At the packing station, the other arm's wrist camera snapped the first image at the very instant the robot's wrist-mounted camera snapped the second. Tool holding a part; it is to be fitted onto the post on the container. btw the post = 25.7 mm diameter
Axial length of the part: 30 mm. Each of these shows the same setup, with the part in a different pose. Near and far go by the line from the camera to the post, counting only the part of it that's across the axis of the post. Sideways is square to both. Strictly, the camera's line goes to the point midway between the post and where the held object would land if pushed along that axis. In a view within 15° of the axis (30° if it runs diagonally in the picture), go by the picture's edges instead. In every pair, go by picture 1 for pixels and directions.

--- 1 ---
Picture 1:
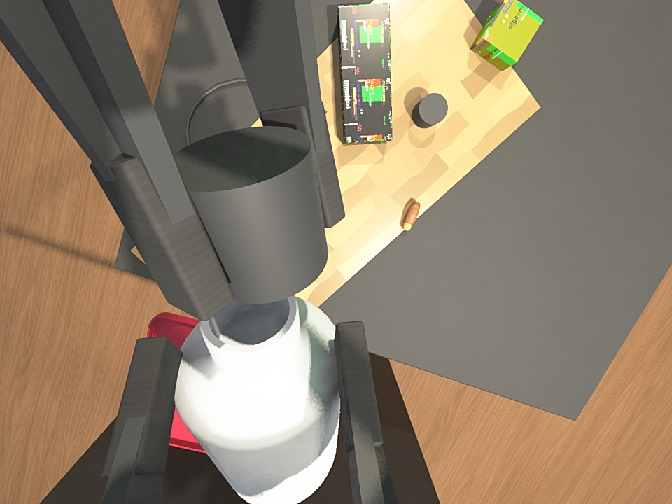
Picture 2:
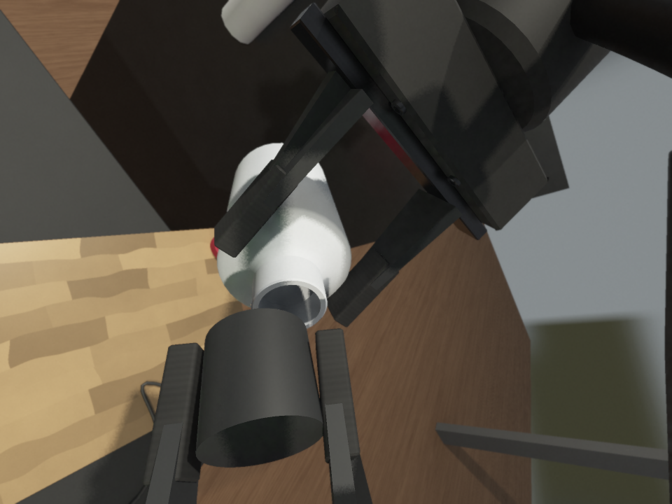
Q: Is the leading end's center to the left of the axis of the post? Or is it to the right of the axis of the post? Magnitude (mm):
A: right, 8 mm
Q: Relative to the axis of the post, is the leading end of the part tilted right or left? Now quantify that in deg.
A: right, 7°
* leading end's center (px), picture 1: (271, 260)
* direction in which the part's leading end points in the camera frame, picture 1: [0.10, 0.75, 0.65]

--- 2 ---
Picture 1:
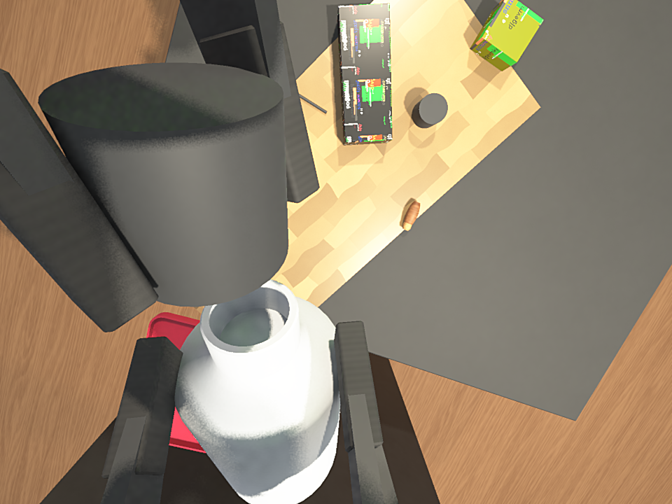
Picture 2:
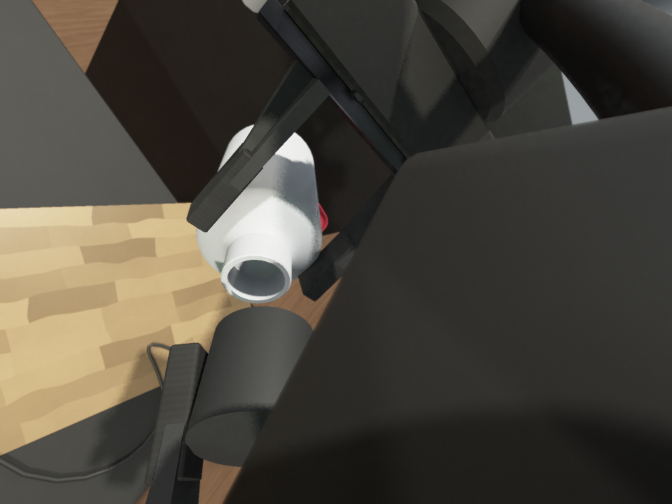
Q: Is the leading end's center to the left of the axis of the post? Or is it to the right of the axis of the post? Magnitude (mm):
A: left, 4 mm
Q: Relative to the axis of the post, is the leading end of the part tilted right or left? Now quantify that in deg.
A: left, 2°
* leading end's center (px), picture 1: (212, 247)
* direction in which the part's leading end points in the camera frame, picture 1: [-0.07, 0.74, 0.67]

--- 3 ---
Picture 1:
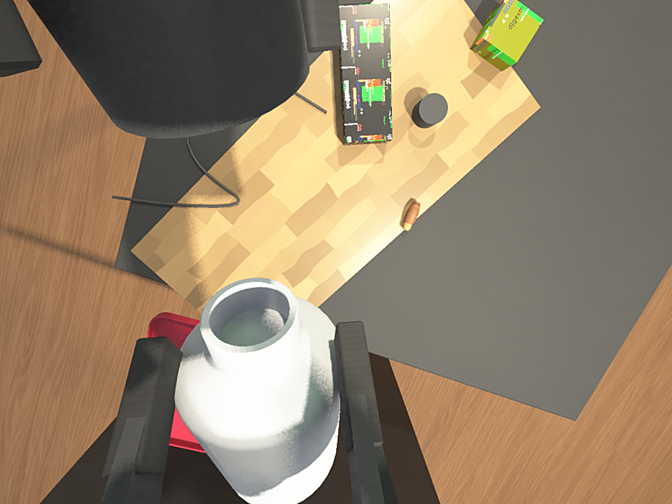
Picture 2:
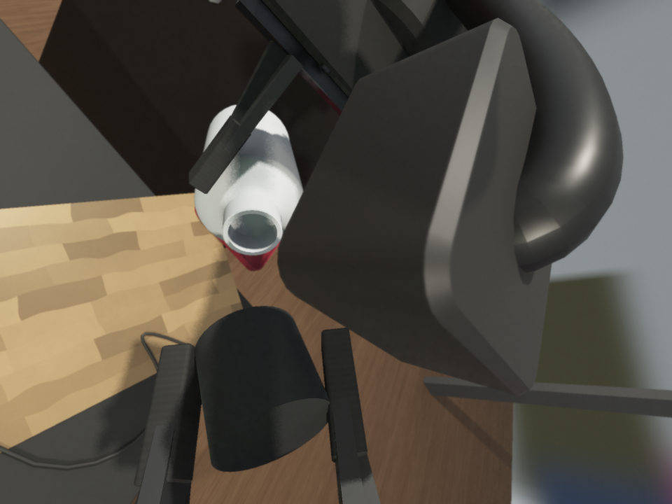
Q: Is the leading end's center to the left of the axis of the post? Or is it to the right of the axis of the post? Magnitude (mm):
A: right, 3 mm
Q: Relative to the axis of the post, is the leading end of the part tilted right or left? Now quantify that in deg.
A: right, 11°
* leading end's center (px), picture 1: (212, 82)
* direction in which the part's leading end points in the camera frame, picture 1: [0.11, 0.61, 0.78]
